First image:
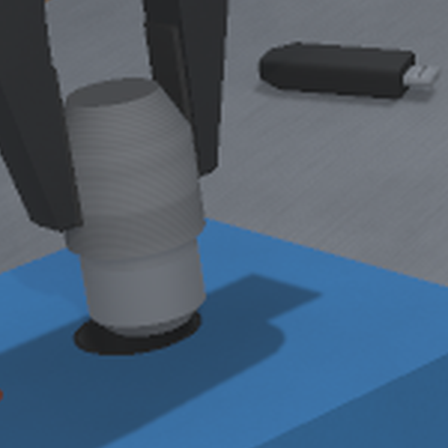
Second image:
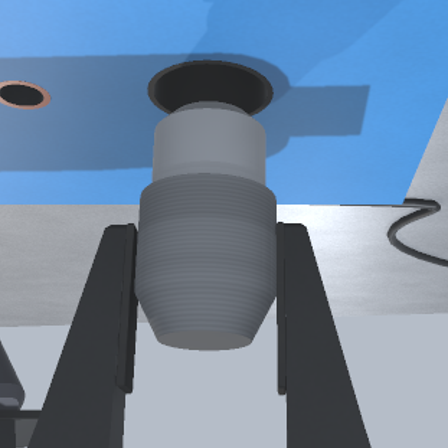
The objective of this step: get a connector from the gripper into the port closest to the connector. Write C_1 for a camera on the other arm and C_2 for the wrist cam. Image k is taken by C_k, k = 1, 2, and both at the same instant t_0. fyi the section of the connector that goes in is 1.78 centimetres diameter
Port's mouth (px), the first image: [137, 328]
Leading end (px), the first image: [150, 319]
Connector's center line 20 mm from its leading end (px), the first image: [129, 195]
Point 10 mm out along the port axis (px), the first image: [127, 268]
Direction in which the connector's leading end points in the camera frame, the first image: [0.14, 0.92, 0.36]
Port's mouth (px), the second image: [210, 93]
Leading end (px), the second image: [210, 120]
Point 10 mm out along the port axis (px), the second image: [208, 150]
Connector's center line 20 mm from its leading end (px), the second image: [207, 237]
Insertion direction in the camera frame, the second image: [0.02, -0.92, 0.39]
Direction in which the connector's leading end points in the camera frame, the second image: [0.02, -0.92, 0.39]
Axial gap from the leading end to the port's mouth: 2.6 mm
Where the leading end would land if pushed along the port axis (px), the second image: [210, 106]
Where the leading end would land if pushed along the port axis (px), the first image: [152, 335]
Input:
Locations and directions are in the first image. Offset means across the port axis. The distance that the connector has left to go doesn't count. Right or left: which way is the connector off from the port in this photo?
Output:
It's off to the right.
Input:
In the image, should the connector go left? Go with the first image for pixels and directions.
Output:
Yes
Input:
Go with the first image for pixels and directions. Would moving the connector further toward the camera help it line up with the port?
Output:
No
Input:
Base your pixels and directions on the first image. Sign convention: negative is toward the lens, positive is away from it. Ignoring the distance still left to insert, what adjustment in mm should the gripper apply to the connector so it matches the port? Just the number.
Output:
3.5
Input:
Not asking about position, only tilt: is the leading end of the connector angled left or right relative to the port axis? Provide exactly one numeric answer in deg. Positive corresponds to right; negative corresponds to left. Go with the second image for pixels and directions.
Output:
0
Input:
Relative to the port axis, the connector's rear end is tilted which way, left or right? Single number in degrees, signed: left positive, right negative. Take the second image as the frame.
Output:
0
